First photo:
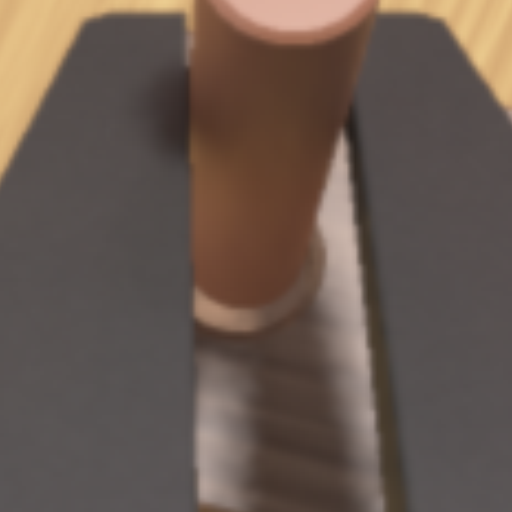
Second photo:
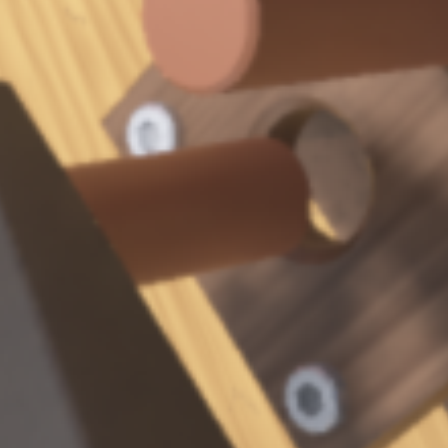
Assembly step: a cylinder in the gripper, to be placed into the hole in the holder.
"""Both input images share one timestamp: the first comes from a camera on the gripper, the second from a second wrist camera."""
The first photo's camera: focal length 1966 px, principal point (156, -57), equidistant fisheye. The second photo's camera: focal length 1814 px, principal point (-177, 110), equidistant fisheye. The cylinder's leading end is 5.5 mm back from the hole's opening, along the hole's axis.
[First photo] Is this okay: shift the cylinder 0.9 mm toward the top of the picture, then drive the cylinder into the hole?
Yes. It's already straight, so go ahead.
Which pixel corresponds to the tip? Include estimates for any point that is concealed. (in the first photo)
(243, 251)
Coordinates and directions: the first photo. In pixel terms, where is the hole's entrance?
(239, 256)
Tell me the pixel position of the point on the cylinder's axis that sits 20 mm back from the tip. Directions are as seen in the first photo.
(255, 174)
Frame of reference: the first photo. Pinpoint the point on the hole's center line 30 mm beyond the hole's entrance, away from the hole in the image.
(259, 140)
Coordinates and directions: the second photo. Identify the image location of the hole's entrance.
(304, 180)
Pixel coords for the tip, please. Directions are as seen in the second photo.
(268, 196)
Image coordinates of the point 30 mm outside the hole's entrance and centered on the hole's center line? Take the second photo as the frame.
(27, 231)
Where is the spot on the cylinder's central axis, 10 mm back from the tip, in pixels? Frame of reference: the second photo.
(181, 213)
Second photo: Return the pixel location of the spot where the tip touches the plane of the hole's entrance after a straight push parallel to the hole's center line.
(312, 188)
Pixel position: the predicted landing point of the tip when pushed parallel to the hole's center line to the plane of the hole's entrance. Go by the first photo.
(240, 268)
